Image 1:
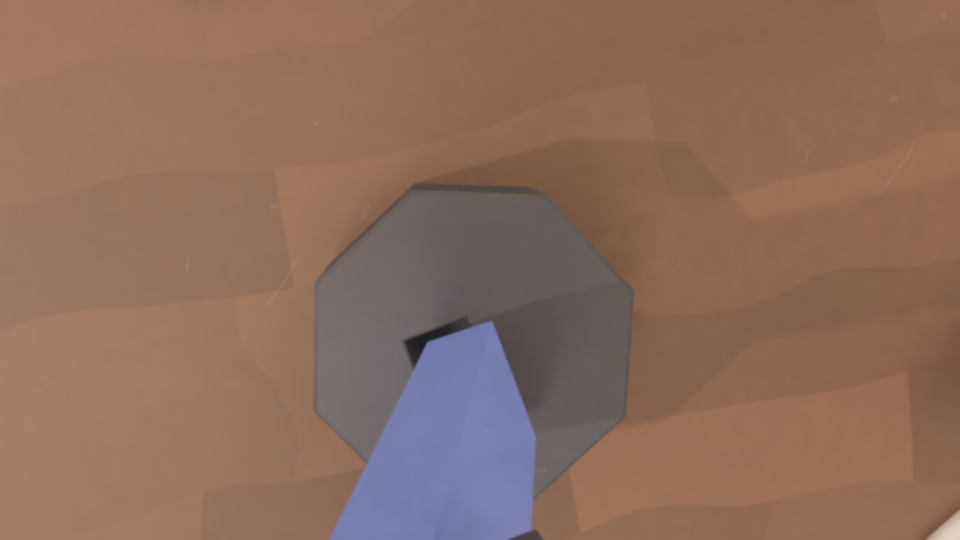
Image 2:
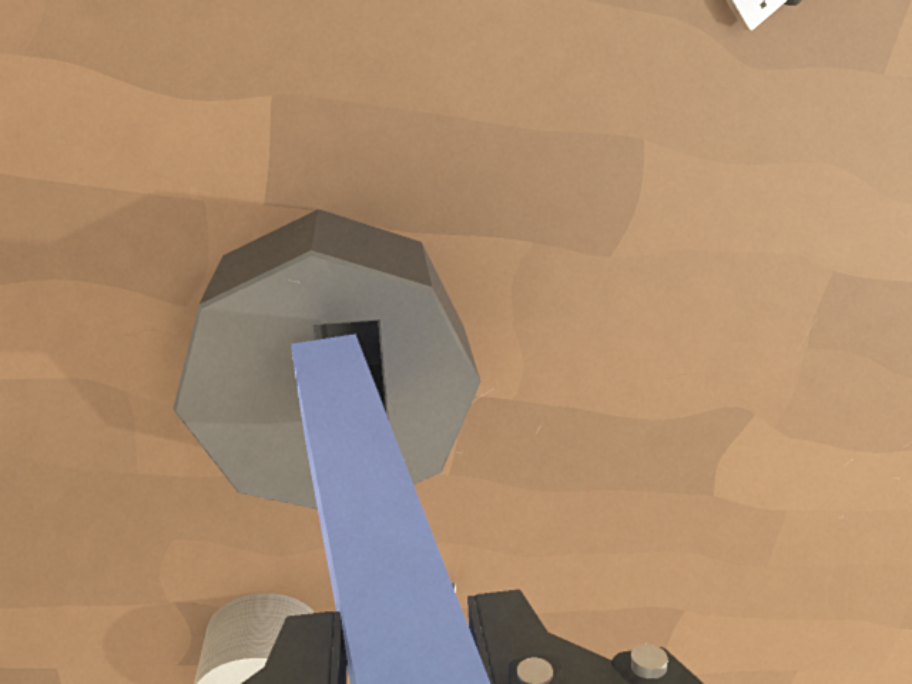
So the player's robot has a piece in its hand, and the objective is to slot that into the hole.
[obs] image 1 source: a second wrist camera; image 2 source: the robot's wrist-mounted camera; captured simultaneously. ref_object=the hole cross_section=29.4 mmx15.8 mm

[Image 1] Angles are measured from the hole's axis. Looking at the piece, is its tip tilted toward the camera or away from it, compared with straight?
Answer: toward

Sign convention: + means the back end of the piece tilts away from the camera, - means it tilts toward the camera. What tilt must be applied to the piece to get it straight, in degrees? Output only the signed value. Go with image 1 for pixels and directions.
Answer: -2

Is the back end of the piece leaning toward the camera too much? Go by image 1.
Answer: No

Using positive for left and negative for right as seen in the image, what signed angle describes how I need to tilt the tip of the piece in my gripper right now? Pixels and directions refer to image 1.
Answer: 9°

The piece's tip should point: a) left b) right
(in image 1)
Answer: a

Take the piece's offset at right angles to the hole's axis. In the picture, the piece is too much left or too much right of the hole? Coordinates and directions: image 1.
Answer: Too much right

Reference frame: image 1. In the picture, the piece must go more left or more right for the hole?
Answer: More left

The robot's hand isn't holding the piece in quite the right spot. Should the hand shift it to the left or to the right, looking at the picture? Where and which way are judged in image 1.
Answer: It should shift it to the left.

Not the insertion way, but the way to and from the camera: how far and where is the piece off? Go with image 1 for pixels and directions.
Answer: 1 mm too close to the camera
